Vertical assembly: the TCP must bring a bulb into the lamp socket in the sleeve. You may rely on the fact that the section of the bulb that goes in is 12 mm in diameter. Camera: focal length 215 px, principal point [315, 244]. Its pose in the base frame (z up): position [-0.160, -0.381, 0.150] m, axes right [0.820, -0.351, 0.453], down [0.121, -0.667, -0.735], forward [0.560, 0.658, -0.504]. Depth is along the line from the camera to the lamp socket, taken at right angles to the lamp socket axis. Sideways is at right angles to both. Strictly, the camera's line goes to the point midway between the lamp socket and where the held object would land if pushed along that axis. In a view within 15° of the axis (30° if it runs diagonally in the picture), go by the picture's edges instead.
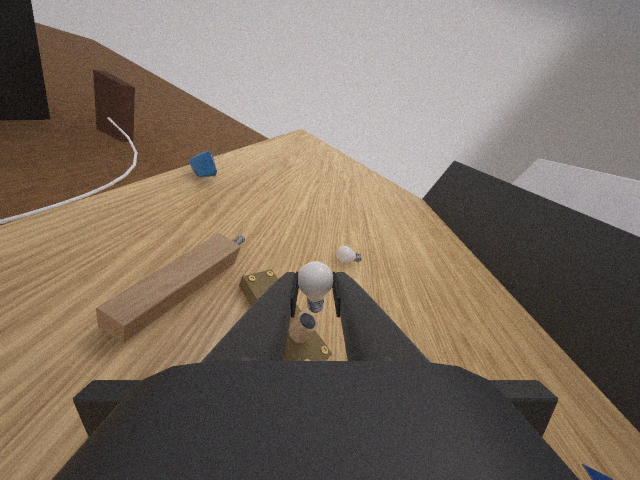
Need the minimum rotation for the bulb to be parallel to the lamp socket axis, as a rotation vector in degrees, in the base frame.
[11, 25, 0]
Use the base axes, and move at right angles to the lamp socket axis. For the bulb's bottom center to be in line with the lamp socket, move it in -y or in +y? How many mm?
-y, 3.4 mm
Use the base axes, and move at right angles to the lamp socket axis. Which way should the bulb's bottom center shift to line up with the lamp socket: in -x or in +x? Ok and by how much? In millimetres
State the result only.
-x, 1.5 mm
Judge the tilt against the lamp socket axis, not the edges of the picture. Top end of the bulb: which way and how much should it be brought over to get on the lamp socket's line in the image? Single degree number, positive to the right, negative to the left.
23.4°
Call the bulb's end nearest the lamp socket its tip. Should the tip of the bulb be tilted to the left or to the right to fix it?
The tip should be tilted to the left.
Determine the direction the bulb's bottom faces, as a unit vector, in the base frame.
[0.41, -0.18, -0.89]
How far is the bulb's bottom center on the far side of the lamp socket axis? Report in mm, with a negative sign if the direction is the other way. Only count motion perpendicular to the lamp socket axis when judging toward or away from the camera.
3.2
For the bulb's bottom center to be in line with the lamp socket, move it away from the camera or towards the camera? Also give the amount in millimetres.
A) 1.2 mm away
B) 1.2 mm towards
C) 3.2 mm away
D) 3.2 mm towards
D
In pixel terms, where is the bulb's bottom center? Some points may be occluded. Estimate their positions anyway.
[315, 306]
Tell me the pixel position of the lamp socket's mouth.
[307, 320]
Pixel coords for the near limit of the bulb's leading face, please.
[311, 312]
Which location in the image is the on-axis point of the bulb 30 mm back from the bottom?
[315, 274]
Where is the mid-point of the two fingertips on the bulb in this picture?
[315, 279]
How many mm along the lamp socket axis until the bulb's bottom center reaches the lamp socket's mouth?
12.4 mm
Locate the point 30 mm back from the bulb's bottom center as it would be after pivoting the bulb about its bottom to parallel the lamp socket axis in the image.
[336, 278]
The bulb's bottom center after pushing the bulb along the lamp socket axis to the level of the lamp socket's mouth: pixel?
[307, 316]
